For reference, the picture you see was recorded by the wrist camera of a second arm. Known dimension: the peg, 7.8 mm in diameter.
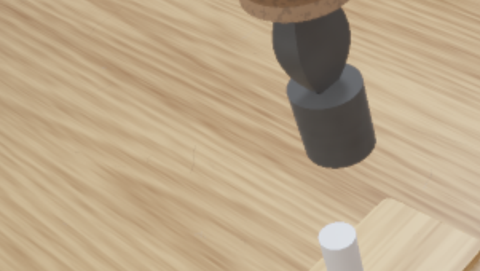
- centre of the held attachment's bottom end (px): (341, 145)
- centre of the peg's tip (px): (337, 235)
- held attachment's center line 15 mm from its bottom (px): (322, 77)
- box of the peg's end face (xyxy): [318, 222, 355, 249]
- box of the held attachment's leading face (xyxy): [305, 122, 376, 169]
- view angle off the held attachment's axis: 50 degrees
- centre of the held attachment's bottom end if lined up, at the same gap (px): (317, 154)
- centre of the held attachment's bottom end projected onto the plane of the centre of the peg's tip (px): (357, 226)

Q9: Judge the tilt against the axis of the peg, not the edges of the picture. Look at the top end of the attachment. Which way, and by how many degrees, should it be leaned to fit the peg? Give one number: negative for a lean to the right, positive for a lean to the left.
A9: -3°

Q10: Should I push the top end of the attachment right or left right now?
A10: Right

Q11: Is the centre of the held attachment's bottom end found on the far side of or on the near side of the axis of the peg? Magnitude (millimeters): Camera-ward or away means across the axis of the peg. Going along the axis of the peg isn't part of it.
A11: 1.5 mm to the far side

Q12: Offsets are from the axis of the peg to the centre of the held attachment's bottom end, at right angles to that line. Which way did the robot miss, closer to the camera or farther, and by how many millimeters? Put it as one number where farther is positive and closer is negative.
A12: +1.5 mm

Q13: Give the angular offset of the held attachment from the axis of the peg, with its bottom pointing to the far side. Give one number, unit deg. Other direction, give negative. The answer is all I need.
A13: 1

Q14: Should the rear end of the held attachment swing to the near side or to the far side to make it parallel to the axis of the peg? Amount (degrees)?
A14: 1 degree to the far side
